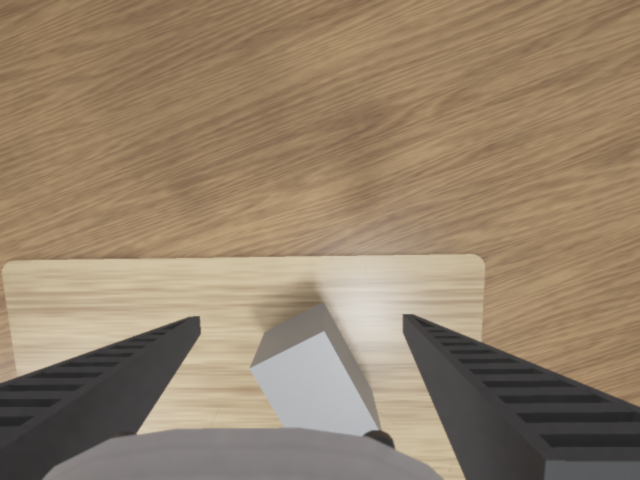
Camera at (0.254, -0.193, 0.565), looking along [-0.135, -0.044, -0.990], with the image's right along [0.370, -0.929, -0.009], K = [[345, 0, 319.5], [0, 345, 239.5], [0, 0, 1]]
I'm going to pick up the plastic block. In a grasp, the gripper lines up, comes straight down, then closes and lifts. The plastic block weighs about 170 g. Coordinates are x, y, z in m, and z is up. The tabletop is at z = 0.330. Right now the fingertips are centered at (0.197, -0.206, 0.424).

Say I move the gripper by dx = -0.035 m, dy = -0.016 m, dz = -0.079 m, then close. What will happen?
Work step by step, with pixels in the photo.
Open fingertips: (247, 334) and (376, 332)
Their height above the table: 0.015 m
Way in: clear.
The fingers overlap it by 0.036 m from their tips.
Width at the pads: 0.054 m
Once gripped, the pads press on it about 10° from head-on.
Weight: about 170 g
Center of mass: (318, 380), 0.031 m horizontally from the middle of where it's gripped
The pads can hold that.
Answer: It's held firmly, and lifts cleanly.

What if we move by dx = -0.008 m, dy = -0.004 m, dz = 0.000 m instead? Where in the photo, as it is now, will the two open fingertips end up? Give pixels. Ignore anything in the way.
(203, 343) and (403, 341)

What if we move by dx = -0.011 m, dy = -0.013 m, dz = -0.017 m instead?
(230, 341) and (409, 339)

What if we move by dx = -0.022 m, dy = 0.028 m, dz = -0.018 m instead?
(146, 329) and (323, 327)

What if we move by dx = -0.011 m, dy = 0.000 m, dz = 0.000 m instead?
(192, 347) and (392, 345)
